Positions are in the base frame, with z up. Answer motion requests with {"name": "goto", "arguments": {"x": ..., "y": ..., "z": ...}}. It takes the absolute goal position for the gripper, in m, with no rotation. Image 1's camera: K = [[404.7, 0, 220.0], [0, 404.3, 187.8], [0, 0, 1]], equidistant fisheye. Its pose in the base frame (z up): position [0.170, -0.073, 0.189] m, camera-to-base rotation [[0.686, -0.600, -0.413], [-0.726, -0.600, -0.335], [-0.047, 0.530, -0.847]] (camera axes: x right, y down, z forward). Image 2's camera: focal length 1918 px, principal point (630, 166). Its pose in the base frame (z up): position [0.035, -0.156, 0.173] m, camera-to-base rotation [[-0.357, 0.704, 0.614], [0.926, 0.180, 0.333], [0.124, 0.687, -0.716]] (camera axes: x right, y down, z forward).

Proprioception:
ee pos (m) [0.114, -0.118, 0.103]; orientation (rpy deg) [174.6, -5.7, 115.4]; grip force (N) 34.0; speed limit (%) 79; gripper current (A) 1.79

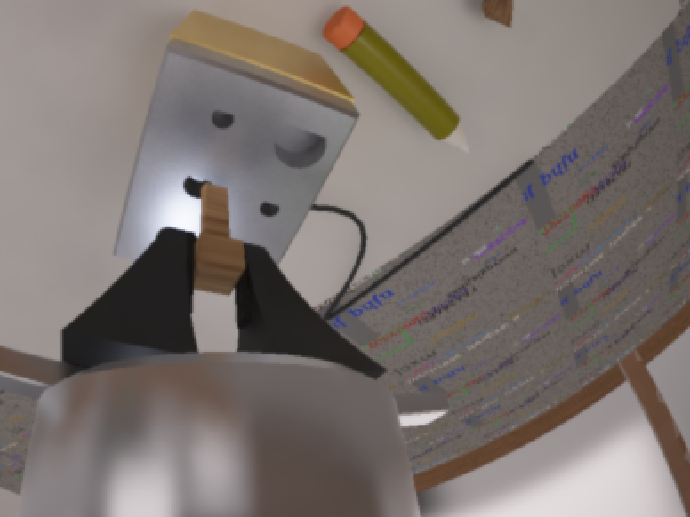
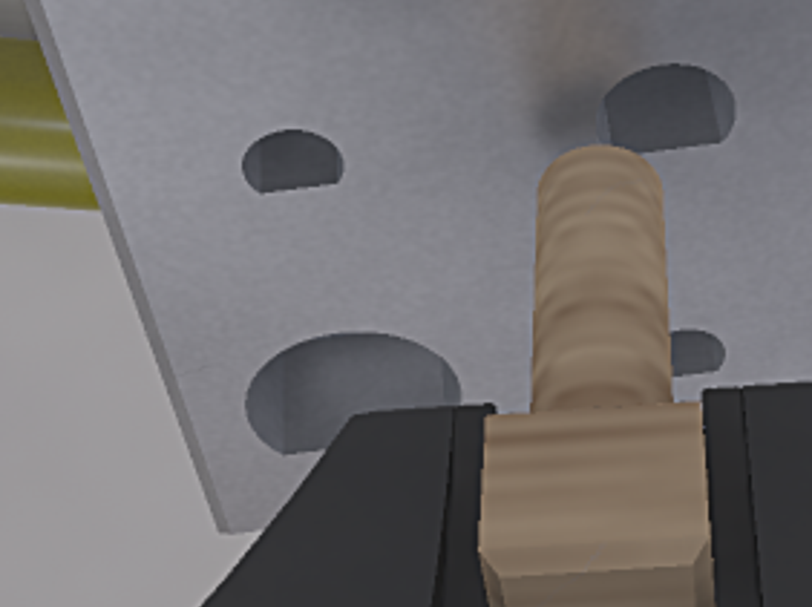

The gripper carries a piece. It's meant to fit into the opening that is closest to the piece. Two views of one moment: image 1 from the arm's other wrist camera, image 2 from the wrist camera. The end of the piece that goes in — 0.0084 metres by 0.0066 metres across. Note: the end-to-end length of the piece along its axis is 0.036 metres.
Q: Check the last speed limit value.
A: 79%

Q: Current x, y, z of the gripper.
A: [0.114, -0.118, 0.103]

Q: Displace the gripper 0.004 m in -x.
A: {"name": "goto", "arguments": {"x": 0.110, "y": -0.118, "z": 0.103}}
